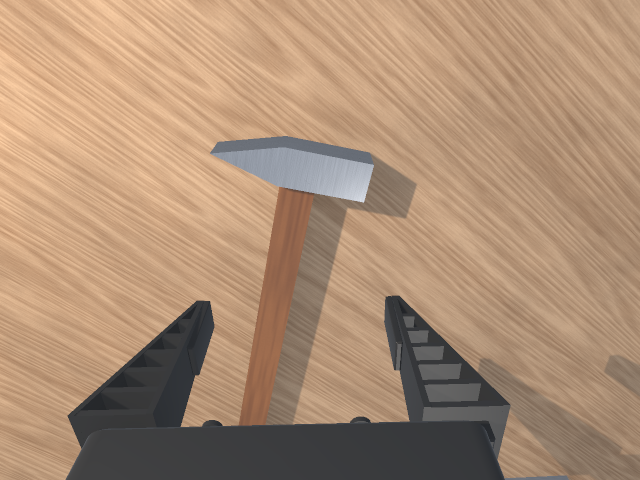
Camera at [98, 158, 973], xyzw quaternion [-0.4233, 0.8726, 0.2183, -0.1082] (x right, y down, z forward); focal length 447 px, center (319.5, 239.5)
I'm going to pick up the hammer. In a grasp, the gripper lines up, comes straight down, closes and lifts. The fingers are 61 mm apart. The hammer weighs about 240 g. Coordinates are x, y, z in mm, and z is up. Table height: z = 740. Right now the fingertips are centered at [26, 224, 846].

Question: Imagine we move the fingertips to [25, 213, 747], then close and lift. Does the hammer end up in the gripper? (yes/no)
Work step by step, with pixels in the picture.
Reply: Open fingertips: [265, 193] and [377, 189]
Their height above the table: 7 mm
Way in: clear.
The fingers overlap it by 13 mm from their tips.
Width at the pads: 47 mm
Once gripped, the pads press on it about 15° from head-on.
Weight: about 240 g
Center of mass: [300, 194], 12 mm horizontally from the middle of where it's gripped
The pads can hold that.
Answer: yes

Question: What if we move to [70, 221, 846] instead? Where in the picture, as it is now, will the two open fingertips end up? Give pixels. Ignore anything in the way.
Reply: [121, 221] and [313, 216]

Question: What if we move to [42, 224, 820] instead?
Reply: [196, 247] and [352, 243]

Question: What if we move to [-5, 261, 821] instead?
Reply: [214, 363] and [349, 359]

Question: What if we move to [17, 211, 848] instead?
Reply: [255, 316] and [430, 312]

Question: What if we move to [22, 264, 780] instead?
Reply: [187, 278] and [306, 274]

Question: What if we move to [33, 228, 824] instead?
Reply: [204, 273] and [359, 269]

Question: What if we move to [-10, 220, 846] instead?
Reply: [285, 366] and [445, 362]

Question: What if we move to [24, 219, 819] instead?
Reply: [237, 269] and [387, 265]
